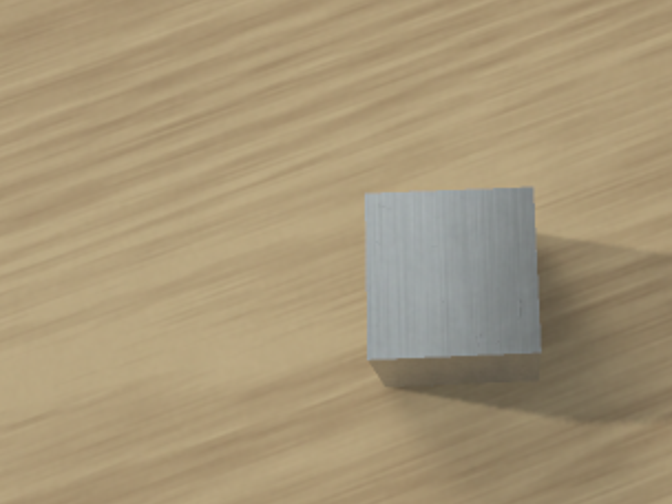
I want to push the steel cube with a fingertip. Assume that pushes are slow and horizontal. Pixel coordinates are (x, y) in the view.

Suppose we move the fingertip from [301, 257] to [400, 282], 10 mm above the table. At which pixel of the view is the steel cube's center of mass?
[456, 291]

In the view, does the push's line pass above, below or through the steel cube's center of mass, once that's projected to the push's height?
Through it

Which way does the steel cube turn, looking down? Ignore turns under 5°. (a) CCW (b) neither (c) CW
b
